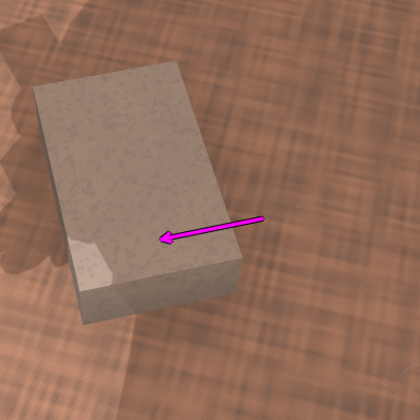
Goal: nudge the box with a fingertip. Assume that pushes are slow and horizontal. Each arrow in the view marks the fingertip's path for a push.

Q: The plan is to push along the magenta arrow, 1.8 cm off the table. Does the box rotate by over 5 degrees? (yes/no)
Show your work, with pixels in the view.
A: The push goes from [262, 218] to [161, 239].
In the view, it goes mostly left.
The center of mass is at [131, 187].
The push's line passes below the center of mass.
Pushing left, below the center of mass, turns it clockwise.
Answer: yes
